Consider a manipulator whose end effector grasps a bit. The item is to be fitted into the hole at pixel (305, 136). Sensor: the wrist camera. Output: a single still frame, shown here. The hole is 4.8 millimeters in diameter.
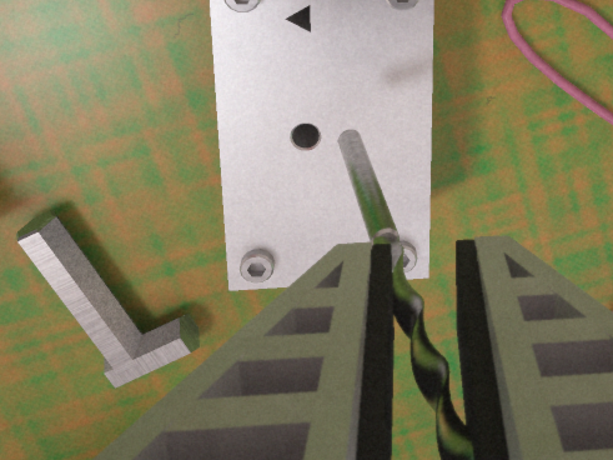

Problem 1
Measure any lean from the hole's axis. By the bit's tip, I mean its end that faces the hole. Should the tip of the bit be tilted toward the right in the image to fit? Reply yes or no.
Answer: yes

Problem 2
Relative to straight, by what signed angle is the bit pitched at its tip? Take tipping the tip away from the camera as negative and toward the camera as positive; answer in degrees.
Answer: +2.6°

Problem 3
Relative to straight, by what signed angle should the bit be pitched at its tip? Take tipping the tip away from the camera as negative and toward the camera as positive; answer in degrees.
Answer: -2.6°

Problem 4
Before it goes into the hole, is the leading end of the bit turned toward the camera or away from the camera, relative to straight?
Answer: toward

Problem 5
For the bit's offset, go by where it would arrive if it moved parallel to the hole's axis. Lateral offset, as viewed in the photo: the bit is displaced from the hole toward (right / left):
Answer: Right

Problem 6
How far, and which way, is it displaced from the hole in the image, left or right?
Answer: 7.2 mm right

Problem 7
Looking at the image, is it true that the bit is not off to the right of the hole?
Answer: No

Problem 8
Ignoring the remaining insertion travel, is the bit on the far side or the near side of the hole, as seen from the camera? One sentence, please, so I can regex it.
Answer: It is on the near side.
